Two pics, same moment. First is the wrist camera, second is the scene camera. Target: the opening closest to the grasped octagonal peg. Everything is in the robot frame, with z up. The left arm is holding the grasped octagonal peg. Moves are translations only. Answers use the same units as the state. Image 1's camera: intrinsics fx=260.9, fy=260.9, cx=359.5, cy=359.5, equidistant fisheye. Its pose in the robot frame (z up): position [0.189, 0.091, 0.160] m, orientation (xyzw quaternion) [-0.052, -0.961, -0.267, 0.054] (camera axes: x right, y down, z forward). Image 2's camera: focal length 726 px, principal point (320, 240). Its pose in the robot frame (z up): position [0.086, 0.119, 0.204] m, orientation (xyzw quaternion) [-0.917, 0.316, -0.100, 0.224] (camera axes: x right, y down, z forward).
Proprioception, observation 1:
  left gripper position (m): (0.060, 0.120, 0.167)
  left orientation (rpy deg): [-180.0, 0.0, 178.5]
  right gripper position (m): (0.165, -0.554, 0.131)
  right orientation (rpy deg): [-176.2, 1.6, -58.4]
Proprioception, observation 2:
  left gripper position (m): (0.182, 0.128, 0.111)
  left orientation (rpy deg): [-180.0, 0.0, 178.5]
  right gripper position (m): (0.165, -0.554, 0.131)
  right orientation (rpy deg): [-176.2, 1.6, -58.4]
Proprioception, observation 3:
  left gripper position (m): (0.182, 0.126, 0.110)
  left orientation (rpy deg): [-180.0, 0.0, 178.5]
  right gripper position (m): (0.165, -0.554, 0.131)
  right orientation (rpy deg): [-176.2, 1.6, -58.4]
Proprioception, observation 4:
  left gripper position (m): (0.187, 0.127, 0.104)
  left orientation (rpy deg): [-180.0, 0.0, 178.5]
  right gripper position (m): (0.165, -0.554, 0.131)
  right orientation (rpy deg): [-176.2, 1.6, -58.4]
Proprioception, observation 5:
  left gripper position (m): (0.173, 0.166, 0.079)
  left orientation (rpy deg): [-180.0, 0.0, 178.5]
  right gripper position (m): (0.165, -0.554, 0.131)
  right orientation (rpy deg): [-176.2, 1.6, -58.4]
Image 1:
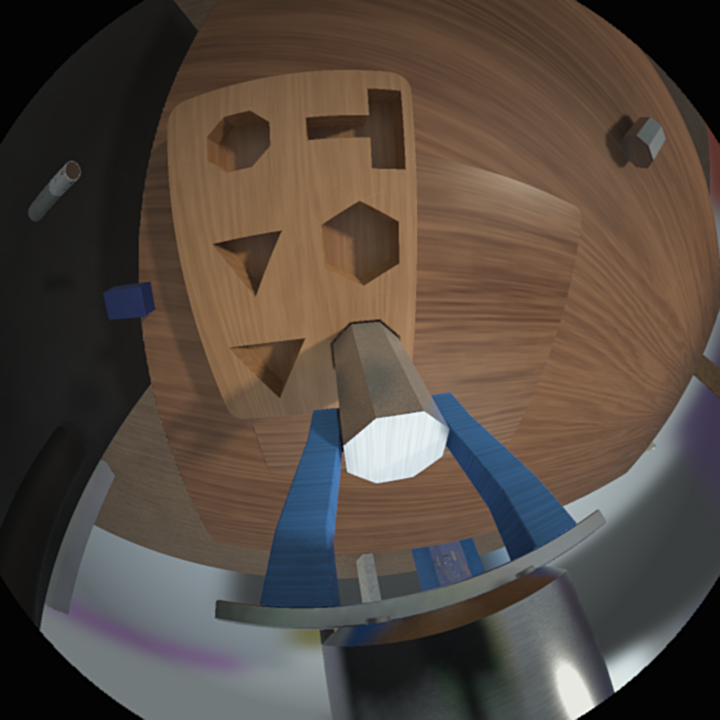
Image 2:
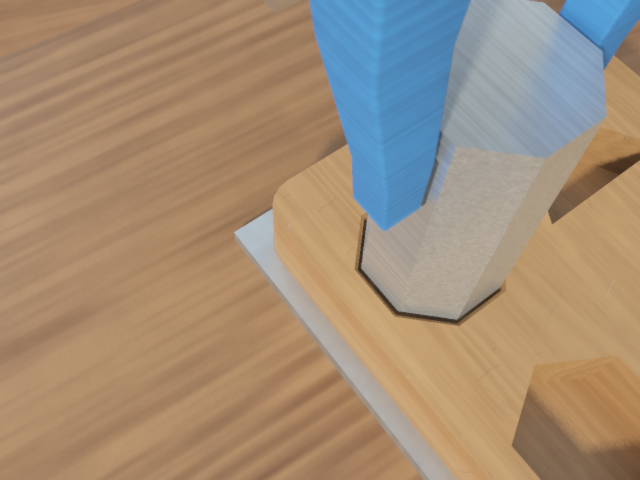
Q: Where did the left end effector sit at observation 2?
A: (0.182, 0.128, 0.111)
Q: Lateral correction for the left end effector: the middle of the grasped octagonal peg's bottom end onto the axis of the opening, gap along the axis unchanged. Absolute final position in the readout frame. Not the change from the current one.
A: (0.173, 0.166, 0.079)
